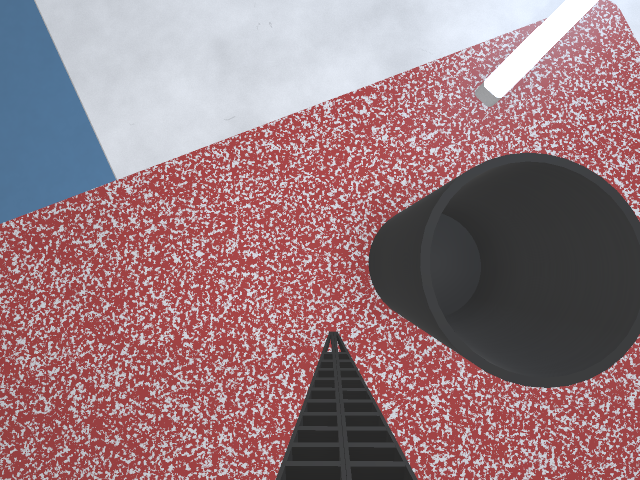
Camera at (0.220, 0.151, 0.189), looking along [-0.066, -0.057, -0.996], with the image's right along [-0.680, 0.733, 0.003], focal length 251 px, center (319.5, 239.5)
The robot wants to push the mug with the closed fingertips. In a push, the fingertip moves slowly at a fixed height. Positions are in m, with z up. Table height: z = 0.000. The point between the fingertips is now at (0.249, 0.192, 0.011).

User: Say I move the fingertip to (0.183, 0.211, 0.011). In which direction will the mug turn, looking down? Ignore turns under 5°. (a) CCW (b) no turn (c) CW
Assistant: b

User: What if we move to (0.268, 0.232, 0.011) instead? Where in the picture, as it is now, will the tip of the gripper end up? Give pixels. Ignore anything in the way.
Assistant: (358, 395)
